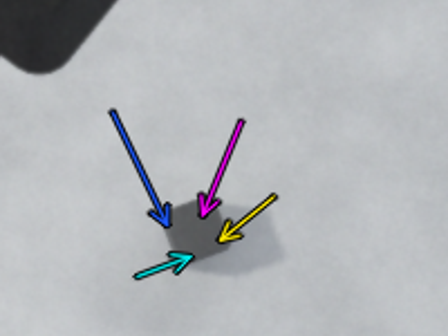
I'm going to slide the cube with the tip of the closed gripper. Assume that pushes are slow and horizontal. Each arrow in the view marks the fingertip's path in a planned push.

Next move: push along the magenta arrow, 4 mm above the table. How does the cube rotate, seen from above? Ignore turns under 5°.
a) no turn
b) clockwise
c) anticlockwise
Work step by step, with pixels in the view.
The push goes from [241, 121] to [202, 214].
In the view, it goes mostly down.
The center of mass is at [195, 231].
The push's line passes through the center of mass.
Pushing down, through the center of mass, slides it with almost no turn.
Answer: a
